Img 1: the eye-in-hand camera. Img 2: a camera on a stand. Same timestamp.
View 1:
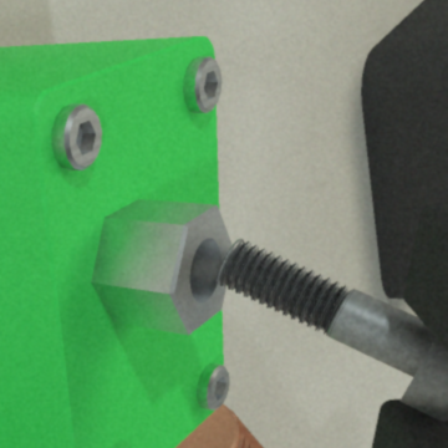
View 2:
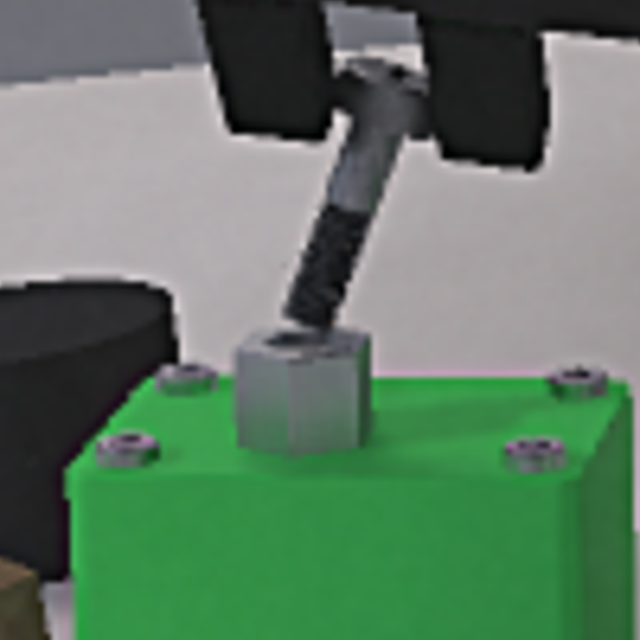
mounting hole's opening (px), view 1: (205, 270)
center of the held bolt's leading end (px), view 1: (228, 260)
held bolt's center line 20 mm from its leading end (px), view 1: (399, 339)
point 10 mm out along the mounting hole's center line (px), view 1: (291, 281)
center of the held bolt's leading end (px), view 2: (306, 321)
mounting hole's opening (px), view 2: (301, 340)
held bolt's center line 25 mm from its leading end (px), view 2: (387, 102)
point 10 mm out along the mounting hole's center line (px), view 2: (298, 247)
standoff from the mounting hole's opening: 1.1 mm
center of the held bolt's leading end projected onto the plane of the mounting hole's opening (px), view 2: (306, 332)
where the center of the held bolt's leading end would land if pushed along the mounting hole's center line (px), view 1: (219, 259)
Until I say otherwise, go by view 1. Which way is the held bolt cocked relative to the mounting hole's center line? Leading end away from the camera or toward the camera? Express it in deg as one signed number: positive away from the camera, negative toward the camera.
-12
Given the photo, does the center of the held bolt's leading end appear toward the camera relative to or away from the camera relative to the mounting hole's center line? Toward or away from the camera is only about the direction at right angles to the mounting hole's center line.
away
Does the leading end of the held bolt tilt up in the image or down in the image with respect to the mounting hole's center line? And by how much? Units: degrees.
up, 18°
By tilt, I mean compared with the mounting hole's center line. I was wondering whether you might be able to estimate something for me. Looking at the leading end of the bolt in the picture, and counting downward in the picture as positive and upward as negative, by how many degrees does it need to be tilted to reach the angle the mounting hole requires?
+18°
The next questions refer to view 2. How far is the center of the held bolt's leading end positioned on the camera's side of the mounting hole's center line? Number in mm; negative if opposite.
-3.3
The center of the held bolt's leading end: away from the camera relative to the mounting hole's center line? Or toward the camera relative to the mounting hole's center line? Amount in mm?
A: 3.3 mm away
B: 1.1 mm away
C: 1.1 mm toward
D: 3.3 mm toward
A
